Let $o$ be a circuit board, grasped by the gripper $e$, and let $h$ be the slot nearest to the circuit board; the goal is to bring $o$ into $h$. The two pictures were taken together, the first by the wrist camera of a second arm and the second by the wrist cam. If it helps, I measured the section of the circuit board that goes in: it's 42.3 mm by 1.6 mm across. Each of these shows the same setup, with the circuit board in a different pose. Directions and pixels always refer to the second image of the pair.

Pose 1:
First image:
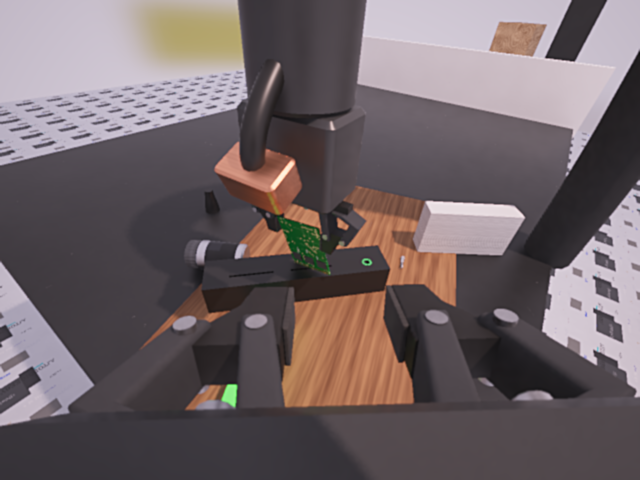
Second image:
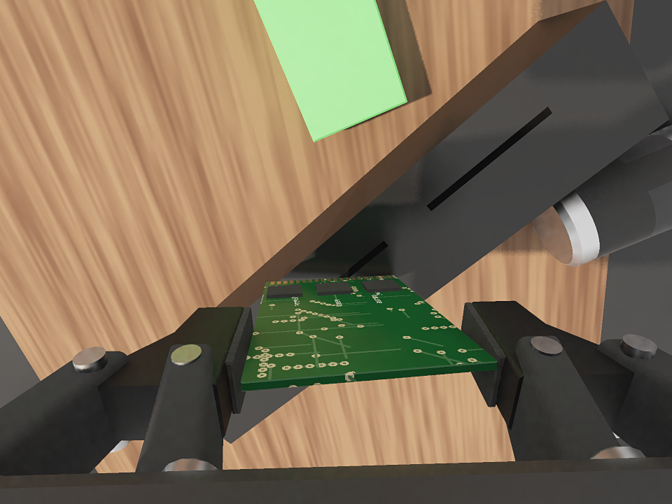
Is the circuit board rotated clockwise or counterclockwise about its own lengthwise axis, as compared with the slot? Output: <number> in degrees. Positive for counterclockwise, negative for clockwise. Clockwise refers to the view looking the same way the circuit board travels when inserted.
-41.6
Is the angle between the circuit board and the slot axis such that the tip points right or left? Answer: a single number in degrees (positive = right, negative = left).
-6.2
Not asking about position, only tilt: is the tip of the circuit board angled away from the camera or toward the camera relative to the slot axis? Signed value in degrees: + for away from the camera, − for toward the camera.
13.8
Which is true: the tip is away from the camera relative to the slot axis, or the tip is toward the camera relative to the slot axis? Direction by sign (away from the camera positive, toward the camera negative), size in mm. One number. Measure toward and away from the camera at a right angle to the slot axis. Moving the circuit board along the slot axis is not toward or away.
-2
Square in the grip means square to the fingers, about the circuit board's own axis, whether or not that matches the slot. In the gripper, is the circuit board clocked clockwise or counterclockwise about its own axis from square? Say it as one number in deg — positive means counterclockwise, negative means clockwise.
0.6

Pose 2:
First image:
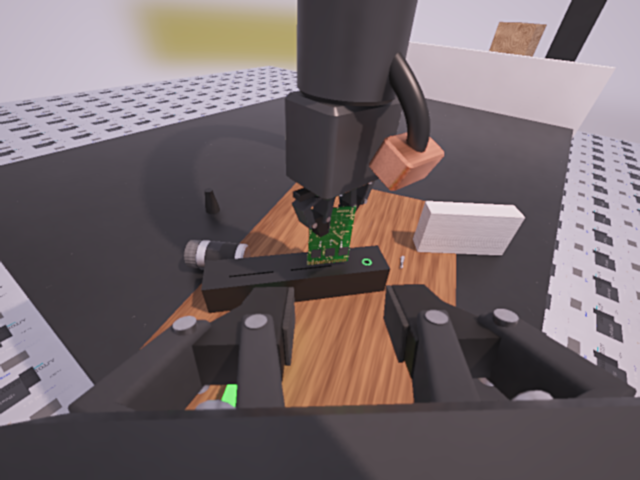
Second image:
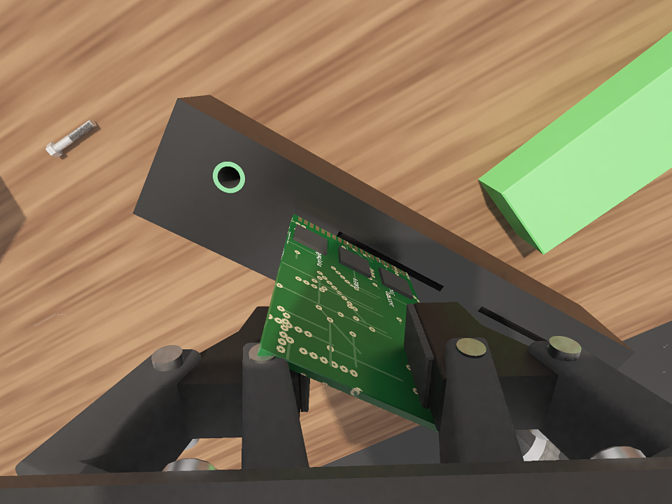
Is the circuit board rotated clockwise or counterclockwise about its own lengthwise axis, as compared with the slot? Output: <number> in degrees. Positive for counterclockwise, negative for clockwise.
0.1
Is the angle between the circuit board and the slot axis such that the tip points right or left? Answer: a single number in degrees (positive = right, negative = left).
0.7
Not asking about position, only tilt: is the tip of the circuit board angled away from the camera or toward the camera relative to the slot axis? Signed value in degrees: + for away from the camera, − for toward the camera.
0.0
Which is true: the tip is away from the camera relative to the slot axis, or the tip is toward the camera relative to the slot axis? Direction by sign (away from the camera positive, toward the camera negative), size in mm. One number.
-12
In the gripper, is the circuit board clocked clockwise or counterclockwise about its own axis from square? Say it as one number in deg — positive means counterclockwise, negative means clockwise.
-30.3

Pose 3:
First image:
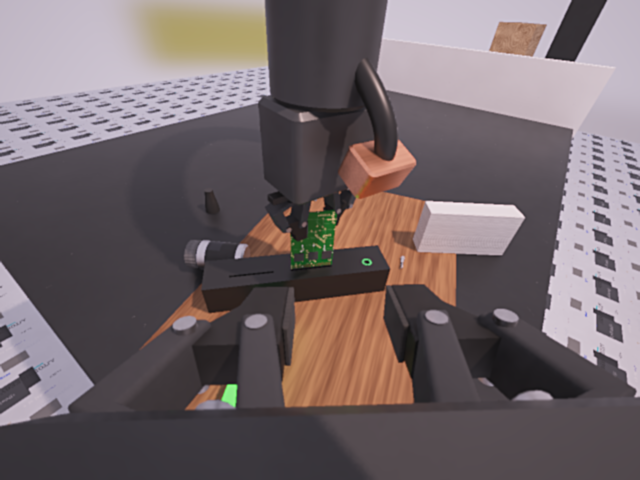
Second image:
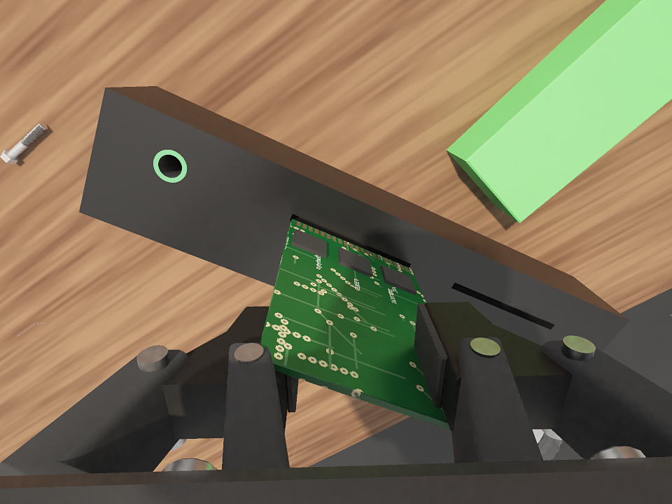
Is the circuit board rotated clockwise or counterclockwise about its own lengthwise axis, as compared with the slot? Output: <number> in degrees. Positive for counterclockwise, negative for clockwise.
0.0
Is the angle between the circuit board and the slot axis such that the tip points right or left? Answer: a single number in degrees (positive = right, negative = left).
0.0
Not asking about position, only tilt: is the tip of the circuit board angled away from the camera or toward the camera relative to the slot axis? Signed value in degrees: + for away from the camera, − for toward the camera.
0.0
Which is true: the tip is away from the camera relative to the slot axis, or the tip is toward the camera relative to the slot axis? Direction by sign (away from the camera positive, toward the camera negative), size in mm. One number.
0
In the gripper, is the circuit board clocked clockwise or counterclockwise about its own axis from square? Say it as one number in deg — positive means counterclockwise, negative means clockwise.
-25.4
